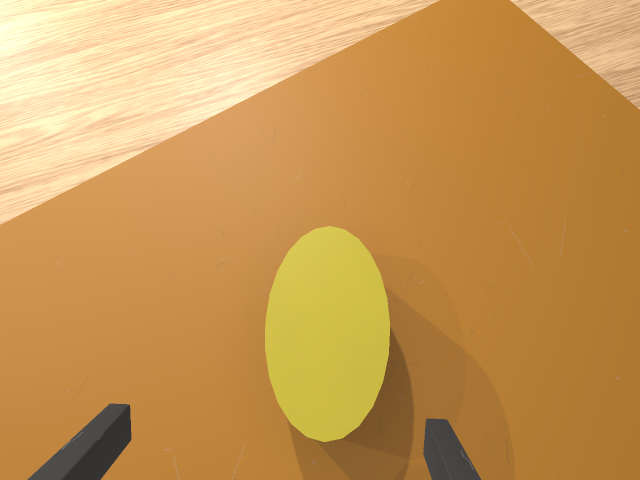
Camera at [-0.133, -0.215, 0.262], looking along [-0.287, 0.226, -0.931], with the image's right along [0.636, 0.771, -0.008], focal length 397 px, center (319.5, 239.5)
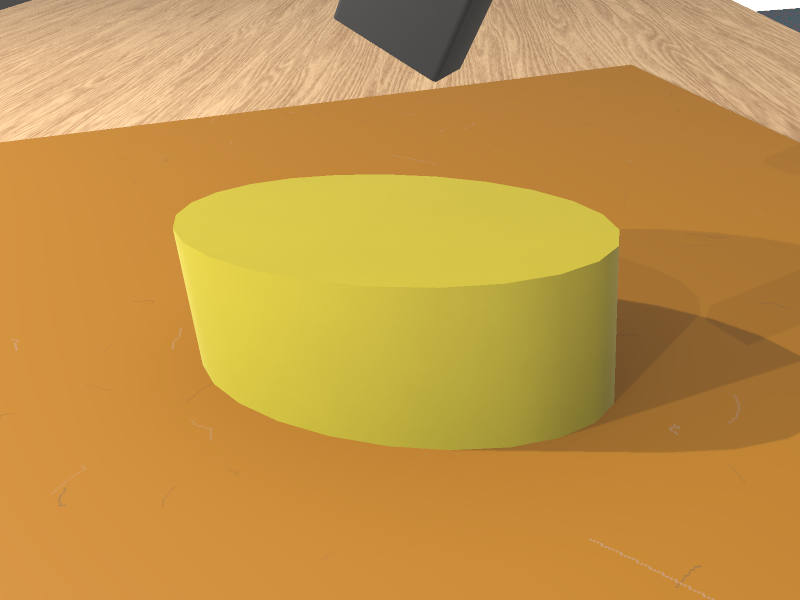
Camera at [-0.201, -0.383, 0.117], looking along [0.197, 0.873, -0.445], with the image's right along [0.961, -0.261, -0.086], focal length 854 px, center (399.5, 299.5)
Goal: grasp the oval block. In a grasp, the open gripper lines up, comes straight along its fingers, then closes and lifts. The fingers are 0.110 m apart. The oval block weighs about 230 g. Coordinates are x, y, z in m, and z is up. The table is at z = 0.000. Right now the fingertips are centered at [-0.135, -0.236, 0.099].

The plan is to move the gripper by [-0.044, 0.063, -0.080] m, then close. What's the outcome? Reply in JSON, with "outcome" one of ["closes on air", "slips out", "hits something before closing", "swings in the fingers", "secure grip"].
{"outcome": "secure grip"}

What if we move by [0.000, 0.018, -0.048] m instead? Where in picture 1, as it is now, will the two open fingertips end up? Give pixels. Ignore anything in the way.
[206, 391] and [427, 401]

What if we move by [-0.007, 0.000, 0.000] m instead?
[121, 406] and [410, 420]

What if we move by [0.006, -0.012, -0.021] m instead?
[135, 451] and [401, 464]

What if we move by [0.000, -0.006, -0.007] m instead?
[124, 433] and [408, 447]

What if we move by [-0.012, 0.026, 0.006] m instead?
[167, 351] and [455, 364]

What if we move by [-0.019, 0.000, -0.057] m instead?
[162, 385] and [372, 394]

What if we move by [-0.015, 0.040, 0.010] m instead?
[191, 320] and [478, 332]

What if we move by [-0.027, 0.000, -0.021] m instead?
[121, 368] and [369, 379]
